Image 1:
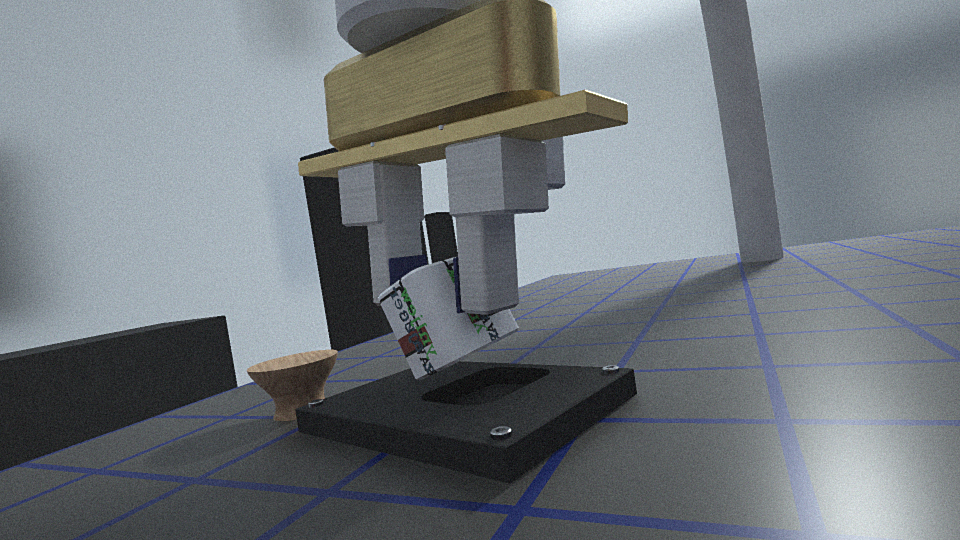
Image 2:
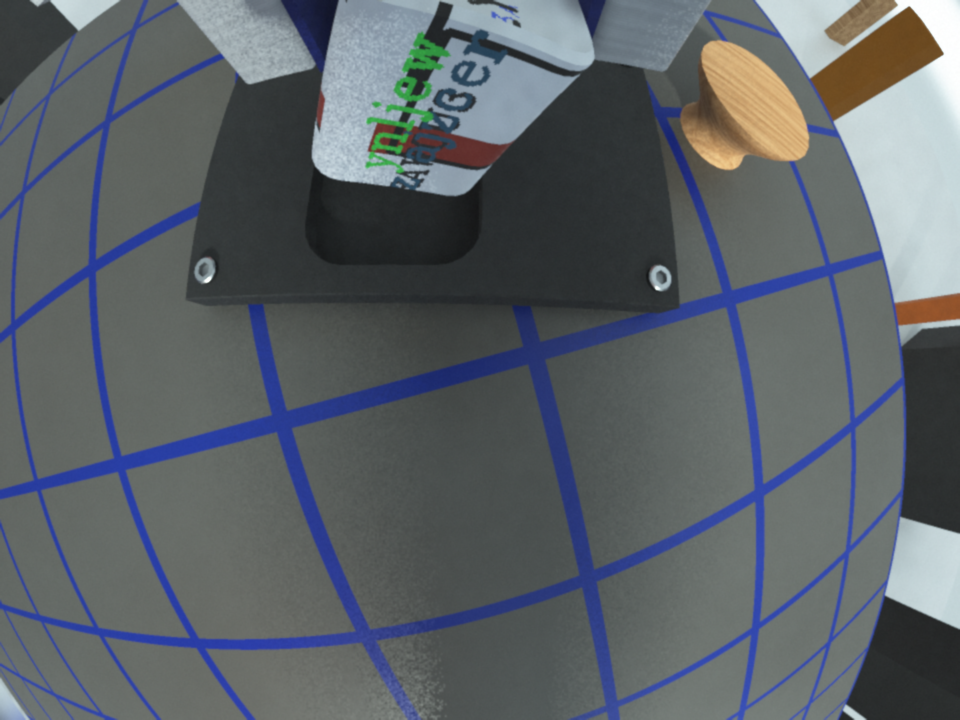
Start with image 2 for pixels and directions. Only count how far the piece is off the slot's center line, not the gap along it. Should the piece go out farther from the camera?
No
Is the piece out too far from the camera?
Yes
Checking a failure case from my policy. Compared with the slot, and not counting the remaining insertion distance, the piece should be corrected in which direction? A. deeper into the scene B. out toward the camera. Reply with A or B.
B
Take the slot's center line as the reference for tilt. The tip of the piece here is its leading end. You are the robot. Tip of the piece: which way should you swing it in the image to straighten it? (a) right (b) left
a
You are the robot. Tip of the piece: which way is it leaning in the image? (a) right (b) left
b
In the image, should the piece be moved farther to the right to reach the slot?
No
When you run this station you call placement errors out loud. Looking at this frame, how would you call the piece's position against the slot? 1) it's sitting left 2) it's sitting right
2
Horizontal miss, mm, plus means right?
2.4 mm
